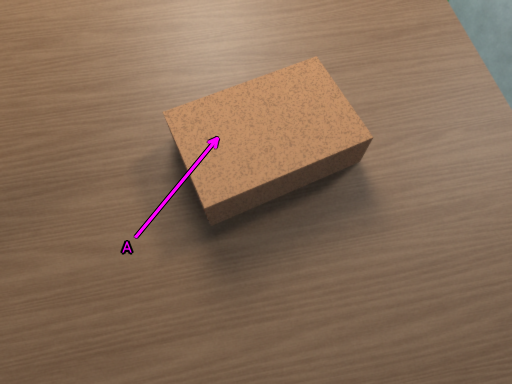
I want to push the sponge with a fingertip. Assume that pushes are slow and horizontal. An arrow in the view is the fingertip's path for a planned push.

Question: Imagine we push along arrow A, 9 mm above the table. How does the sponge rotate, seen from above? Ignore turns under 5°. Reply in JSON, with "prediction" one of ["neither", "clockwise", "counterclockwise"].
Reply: {"prediction": "clockwise"}
